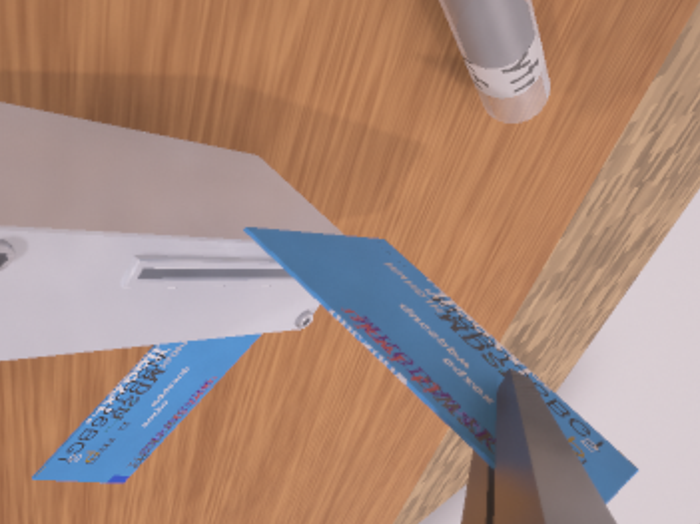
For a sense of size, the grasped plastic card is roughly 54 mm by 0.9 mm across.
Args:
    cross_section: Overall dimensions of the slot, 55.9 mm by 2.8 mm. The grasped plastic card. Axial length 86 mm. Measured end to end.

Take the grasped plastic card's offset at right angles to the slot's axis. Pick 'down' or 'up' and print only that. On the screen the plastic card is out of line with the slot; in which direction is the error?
up
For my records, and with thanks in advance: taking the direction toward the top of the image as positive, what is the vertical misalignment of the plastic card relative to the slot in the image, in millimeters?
+22.1 mm
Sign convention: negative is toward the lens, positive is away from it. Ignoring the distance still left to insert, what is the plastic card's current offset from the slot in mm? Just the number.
-16.3
